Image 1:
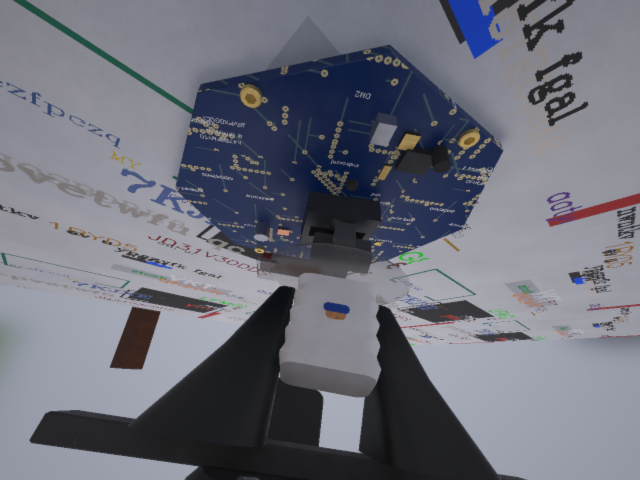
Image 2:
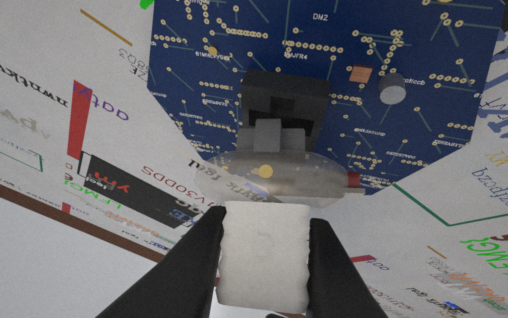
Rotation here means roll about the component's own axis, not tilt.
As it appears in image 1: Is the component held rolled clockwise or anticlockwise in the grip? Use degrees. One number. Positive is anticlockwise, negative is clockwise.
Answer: 7.0

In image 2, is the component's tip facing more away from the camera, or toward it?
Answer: Away

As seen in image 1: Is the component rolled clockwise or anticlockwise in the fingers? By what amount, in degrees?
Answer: 7.0 degrees anticlockwise

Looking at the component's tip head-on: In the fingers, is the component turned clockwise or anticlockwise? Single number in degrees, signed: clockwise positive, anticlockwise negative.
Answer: 7.0

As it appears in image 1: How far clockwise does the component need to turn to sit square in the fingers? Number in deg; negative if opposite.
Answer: 7.0
